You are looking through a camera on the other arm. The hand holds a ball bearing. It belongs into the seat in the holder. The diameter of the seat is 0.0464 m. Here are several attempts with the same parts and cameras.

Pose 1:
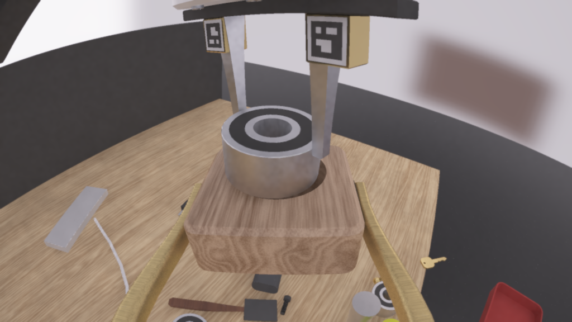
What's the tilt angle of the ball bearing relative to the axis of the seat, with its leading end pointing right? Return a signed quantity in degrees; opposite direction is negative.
-4

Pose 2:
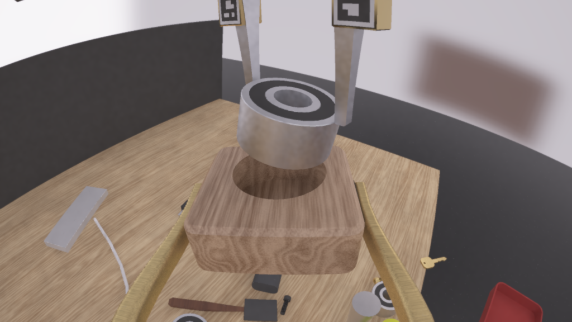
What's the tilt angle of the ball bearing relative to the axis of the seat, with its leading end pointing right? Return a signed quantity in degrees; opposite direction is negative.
-12
